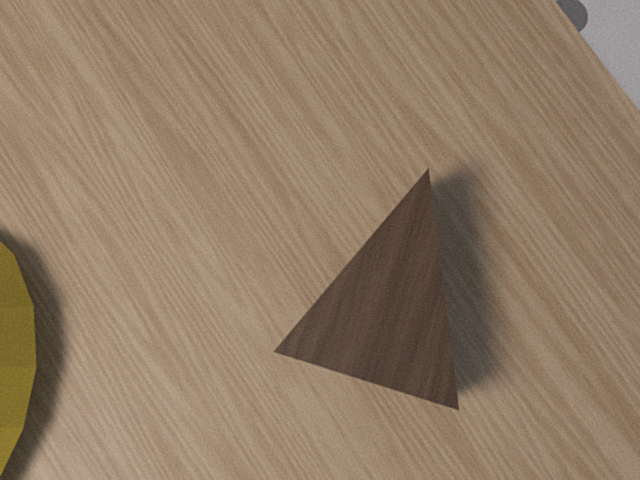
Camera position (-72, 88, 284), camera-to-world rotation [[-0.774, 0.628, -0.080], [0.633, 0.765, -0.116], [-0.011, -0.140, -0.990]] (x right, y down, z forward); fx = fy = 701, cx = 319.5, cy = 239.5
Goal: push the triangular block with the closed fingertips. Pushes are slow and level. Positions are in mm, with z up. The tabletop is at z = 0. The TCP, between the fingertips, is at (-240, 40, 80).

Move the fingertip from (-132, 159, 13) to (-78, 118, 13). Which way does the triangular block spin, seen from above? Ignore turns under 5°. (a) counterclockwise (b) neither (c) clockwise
c
